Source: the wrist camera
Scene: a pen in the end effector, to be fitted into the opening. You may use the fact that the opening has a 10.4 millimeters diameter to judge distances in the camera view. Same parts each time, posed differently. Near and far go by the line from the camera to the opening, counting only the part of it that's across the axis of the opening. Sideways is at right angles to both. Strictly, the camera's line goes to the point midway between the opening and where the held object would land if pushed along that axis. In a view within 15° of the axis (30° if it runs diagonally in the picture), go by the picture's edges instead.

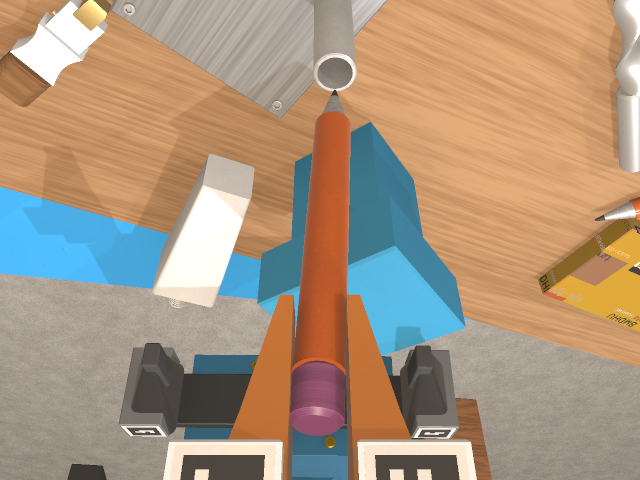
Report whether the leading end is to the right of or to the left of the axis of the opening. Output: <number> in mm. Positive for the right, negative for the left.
0
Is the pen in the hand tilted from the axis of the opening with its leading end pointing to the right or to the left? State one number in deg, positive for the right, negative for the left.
2.8
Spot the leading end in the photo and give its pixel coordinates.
[334, 91]
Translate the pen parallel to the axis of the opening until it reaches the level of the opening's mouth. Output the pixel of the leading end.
[334, 86]
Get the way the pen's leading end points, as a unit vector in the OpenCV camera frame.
[0.05, -0.73, 0.68]
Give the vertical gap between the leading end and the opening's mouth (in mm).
3

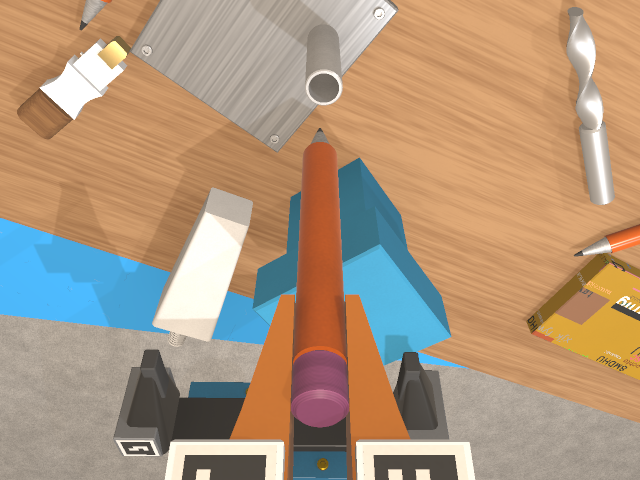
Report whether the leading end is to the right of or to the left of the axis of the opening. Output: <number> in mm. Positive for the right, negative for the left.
-1
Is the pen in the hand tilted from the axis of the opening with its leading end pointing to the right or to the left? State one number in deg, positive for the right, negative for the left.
0.0
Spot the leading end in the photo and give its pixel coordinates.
[319, 129]
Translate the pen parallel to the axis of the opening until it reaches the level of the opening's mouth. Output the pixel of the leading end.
[319, 99]
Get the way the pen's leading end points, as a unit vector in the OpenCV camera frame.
[0.00, -0.61, 0.79]
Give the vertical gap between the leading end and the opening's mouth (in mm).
23

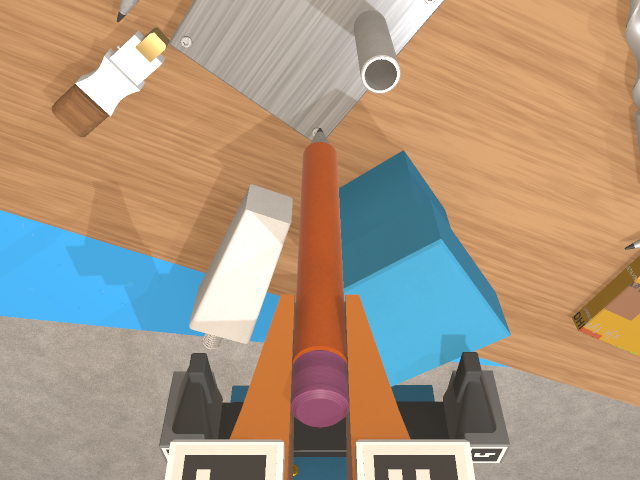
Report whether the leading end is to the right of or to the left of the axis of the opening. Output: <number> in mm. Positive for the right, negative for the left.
-21
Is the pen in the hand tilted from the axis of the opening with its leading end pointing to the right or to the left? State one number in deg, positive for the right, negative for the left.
0.0
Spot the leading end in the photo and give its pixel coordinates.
[319, 129]
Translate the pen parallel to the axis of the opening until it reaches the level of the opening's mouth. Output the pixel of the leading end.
[319, 107]
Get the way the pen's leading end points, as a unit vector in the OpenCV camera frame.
[0.00, -0.61, 0.79]
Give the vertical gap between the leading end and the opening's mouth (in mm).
16

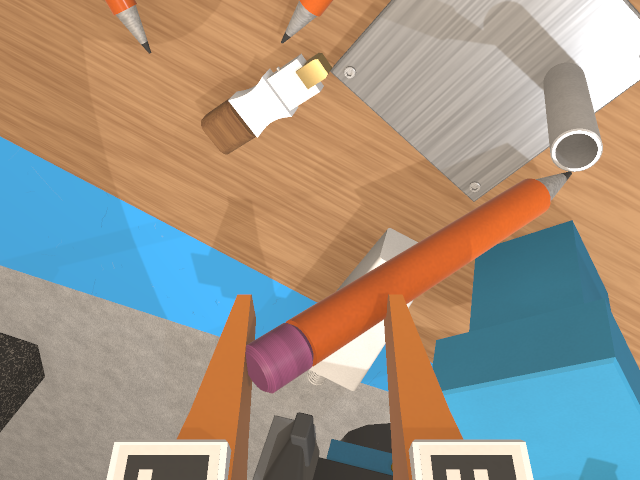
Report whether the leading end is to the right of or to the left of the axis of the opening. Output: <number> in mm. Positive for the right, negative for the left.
-2
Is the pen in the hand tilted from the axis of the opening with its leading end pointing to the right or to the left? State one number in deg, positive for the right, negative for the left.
32.3
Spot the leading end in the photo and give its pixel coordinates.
[570, 173]
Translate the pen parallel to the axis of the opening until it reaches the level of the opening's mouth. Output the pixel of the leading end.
[570, 172]
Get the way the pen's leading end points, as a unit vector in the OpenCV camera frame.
[0.76, -0.40, 0.51]
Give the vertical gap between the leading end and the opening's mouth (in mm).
0

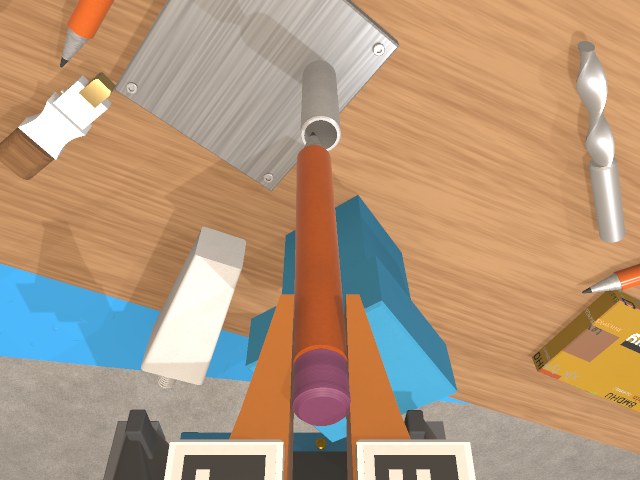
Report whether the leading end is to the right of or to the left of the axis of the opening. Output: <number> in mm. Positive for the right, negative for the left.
-2
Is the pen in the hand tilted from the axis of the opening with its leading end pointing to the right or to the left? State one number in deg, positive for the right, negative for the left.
-0.9
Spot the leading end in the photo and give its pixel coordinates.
[313, 133]
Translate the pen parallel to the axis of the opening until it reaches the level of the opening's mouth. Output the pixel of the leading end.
[313, 131]
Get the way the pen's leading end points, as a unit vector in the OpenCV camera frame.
[-0.02, -0.59, 0.80]
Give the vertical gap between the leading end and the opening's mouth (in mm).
1
